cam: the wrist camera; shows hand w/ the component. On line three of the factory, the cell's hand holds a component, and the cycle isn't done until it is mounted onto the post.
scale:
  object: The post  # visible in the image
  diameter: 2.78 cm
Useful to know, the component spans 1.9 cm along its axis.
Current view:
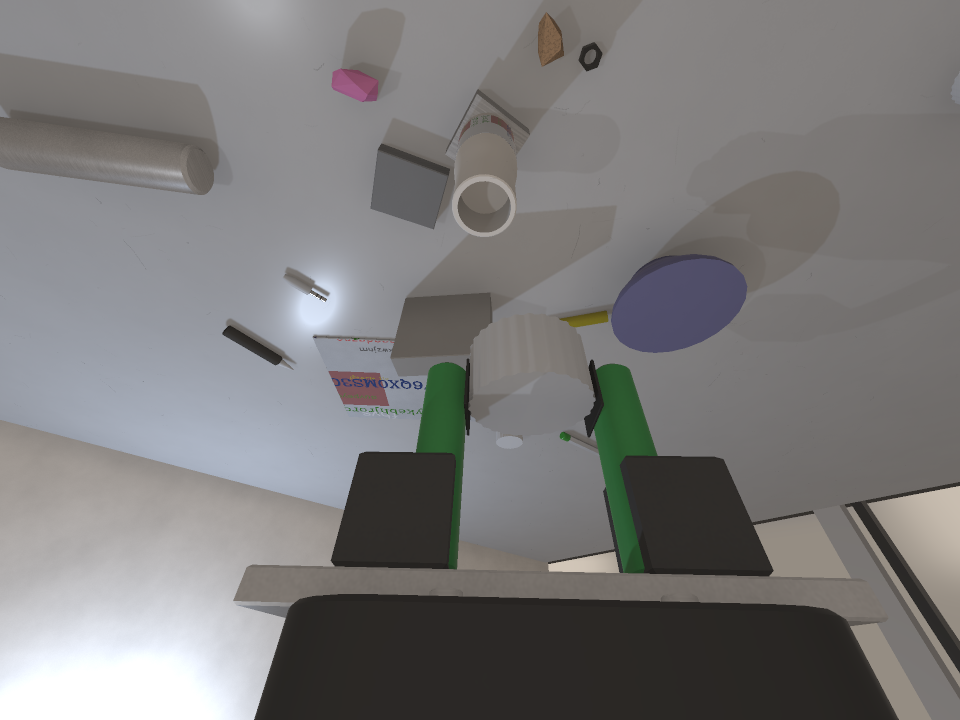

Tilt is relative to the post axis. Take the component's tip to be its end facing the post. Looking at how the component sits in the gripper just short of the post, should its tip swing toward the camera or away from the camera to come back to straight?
Its tip should swing 3° away from the camera.

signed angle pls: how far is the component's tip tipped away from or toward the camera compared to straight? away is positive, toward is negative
-3°

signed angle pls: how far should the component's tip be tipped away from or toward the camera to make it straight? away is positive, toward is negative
+3°

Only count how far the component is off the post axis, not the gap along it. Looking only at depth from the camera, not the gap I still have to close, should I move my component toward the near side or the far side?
Toward the near side.

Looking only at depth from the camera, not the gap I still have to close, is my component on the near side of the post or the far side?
It's on the far side.

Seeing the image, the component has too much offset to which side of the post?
The right

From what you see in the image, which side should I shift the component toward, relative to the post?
The left
